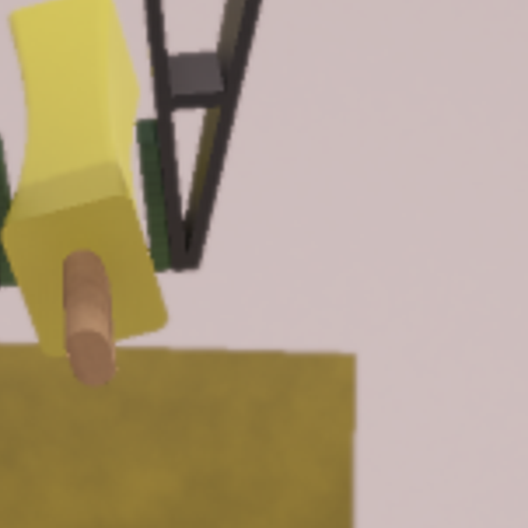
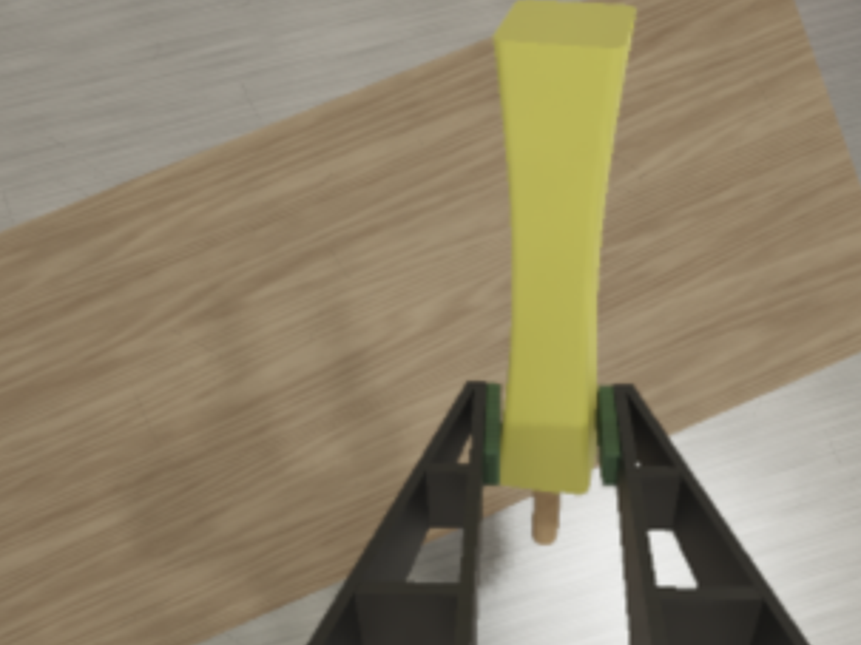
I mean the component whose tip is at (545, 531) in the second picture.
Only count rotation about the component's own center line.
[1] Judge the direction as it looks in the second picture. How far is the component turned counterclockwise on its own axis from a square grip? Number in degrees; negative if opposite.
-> -9.9
